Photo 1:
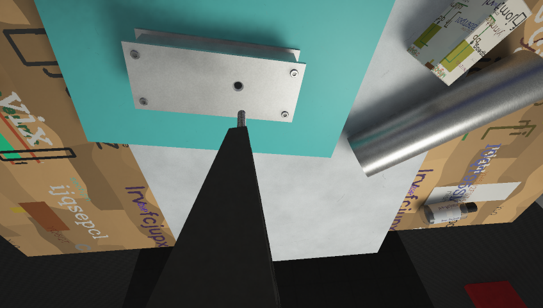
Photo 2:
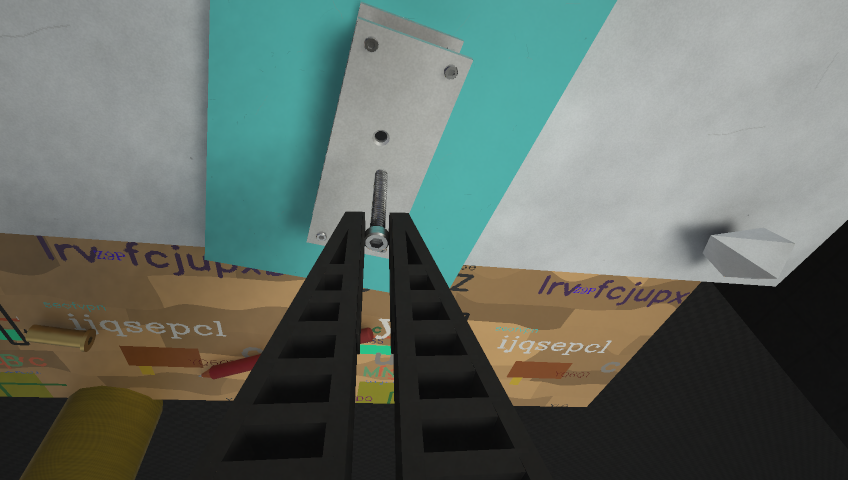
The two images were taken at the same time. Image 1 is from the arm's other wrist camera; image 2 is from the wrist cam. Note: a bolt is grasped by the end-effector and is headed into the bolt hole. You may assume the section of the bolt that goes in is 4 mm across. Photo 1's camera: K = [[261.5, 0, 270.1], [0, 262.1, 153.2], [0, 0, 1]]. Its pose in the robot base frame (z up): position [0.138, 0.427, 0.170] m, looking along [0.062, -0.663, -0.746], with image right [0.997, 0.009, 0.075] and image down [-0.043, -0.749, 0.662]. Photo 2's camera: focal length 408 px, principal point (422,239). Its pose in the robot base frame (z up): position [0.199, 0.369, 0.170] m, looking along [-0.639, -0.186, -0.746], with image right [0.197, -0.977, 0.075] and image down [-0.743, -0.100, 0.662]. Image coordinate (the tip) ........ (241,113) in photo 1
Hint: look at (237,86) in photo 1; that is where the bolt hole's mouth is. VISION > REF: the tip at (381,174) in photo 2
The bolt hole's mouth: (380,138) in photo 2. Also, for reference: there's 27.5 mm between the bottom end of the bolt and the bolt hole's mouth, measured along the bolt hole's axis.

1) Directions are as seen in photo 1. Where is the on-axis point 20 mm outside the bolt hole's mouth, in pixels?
(237,105)
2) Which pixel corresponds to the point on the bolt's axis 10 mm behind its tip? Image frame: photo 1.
(241,125)
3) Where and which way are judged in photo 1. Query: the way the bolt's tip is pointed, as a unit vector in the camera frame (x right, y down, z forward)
[-0.07, -0.63, 0.77]
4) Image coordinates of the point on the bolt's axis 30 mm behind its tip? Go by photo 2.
(376,240)
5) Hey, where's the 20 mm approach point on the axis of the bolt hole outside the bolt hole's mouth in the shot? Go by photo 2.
(380,167)
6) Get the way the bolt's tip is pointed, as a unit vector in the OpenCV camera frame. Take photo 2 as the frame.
[-0.04, -0.66, 0.75]
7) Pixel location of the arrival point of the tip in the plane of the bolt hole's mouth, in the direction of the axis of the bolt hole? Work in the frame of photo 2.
(381,131)
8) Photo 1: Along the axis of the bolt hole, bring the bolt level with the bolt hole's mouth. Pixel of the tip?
(242,86)
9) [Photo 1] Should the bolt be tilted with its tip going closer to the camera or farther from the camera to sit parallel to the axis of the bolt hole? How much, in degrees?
closer, 2°
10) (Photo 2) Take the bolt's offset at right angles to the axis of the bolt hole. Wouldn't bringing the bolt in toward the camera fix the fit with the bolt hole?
No
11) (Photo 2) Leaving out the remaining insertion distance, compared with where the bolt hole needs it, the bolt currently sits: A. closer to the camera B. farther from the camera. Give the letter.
A
